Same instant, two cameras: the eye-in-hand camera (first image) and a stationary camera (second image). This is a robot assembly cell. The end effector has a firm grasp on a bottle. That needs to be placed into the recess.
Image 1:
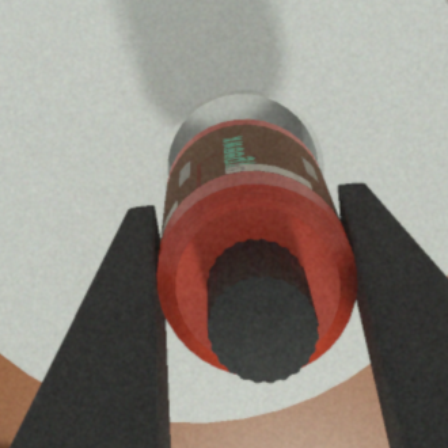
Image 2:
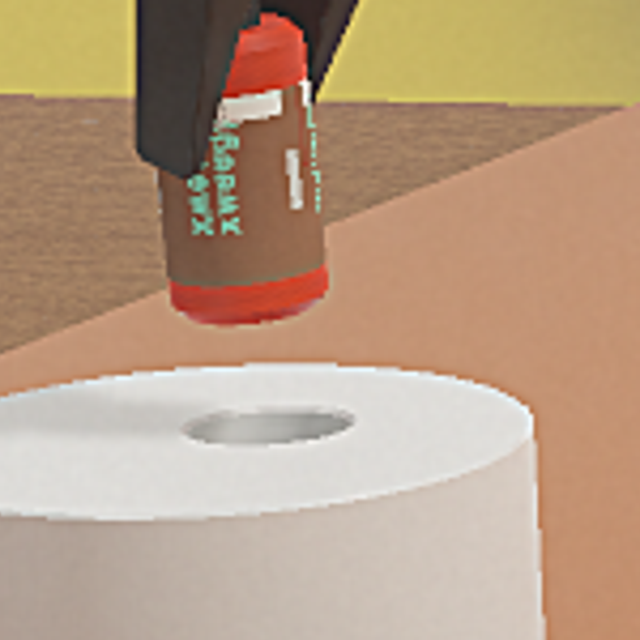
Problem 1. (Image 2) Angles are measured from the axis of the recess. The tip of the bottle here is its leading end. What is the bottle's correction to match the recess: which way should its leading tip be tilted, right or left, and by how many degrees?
Left, 2 degrees
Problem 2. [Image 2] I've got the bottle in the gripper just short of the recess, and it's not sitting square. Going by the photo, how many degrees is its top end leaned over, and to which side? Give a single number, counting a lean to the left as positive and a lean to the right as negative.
2°
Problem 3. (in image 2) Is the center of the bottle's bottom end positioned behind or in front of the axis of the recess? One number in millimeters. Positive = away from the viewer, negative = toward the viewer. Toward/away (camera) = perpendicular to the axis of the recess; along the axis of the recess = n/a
-0.3
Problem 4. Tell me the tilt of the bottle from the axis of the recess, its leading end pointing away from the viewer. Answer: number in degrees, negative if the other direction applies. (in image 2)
2
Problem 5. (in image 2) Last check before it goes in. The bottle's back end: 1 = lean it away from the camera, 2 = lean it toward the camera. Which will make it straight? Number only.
1
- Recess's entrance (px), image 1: (243, 169)
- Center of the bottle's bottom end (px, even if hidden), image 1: (244, 193)
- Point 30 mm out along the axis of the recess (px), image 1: (263, 231)
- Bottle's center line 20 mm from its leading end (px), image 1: (250, 237)
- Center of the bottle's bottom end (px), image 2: (251, 309)
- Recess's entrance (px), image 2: (268, 424)
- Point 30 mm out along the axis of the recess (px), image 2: (254, 202)
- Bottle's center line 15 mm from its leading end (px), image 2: (239, 198)
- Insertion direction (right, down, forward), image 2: [0.07, 0.97, 0.22]
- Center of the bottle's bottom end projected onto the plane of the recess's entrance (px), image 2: (258, 425)
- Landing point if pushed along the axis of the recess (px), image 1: (235, 163)
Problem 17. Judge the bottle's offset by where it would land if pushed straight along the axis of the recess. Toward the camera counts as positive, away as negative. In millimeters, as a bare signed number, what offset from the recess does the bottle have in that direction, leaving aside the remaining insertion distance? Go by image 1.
1.1
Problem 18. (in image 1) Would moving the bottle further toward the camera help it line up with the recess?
No
